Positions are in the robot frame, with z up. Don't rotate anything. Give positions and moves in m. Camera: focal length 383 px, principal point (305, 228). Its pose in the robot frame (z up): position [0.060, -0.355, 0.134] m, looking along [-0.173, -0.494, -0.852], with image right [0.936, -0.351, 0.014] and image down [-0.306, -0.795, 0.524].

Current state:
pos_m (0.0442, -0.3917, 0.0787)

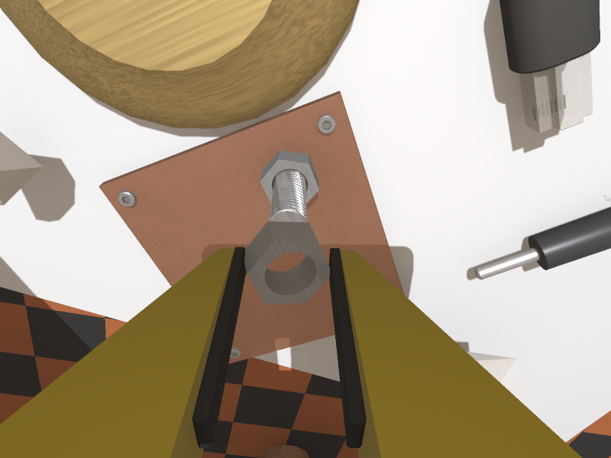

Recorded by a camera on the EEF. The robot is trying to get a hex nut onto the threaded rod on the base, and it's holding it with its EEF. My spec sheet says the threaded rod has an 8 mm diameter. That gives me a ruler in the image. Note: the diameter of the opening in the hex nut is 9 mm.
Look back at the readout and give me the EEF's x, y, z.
(0.0442, -0.3917, 0.0787)
